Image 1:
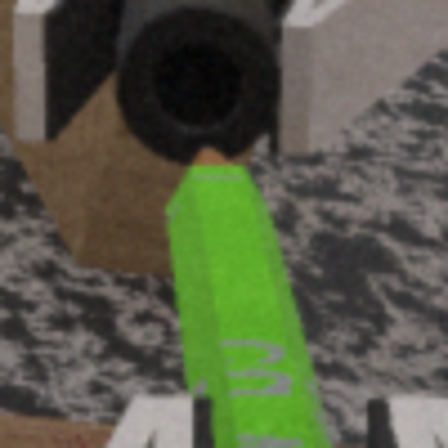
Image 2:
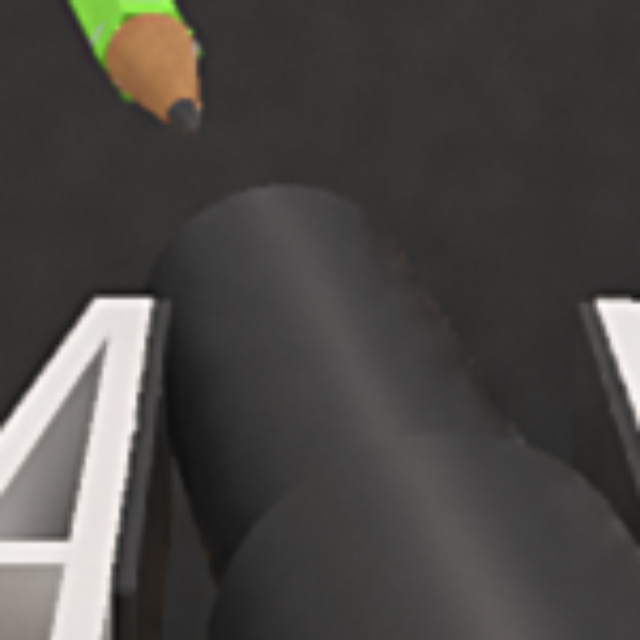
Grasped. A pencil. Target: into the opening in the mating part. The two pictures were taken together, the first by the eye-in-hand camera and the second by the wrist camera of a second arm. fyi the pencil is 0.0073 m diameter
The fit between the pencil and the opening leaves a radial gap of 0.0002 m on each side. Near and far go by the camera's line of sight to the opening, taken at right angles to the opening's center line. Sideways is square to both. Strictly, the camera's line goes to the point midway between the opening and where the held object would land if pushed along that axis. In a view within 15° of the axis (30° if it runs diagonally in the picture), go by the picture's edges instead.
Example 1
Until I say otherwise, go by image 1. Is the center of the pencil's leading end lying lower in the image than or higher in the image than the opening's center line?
higher
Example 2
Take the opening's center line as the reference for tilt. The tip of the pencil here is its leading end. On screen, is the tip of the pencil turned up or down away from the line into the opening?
down
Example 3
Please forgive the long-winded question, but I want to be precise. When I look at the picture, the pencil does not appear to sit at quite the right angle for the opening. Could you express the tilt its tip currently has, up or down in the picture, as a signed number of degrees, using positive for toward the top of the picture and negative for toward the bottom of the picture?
-2°
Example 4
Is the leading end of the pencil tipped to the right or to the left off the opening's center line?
left
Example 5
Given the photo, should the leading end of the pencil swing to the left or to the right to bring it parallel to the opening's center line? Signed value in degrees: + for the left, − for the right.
-2
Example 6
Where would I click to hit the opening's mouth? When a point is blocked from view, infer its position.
[198, 86]
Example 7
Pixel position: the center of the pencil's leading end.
[206, 150]
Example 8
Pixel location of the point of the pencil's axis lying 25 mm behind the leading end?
[223, 240]
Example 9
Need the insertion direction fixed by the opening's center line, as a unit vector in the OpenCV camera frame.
[0.00, -0.27, 0.96]
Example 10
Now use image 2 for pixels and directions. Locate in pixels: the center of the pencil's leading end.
[195, 135]
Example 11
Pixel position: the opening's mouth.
[276, 315]
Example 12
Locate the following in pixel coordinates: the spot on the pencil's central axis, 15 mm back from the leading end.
[155, 63]
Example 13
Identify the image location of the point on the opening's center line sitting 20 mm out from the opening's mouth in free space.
[218, 193]
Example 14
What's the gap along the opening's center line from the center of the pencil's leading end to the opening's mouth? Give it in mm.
26.2 mm
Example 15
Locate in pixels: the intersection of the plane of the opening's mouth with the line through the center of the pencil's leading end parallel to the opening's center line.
[266, 284]
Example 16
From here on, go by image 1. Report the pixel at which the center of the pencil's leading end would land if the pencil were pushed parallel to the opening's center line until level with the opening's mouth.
[204, 67]
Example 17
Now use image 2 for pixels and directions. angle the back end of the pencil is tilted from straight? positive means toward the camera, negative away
+3°
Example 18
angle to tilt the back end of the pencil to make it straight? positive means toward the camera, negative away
-3°
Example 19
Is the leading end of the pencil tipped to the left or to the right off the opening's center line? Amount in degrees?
1° right
